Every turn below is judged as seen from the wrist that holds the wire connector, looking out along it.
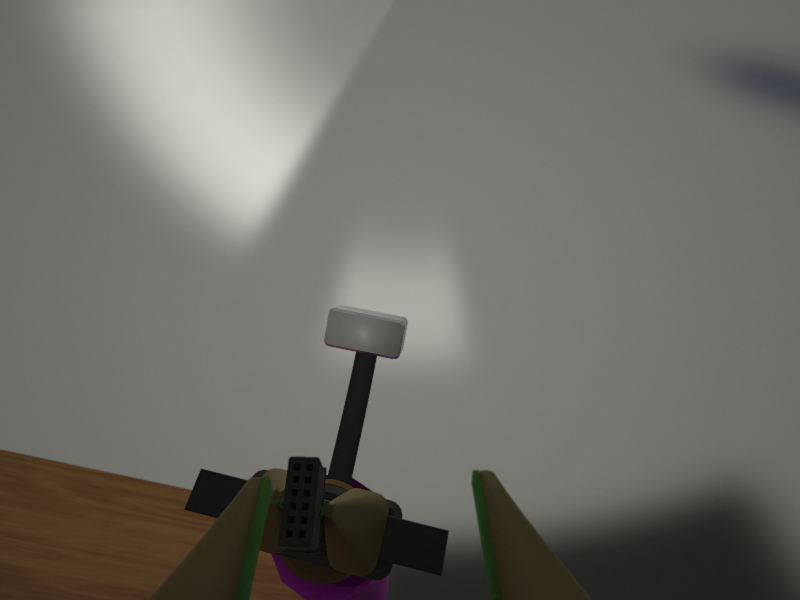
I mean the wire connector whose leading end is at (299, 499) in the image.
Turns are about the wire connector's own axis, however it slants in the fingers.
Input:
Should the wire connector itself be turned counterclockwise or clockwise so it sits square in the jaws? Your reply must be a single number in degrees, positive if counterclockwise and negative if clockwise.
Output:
11
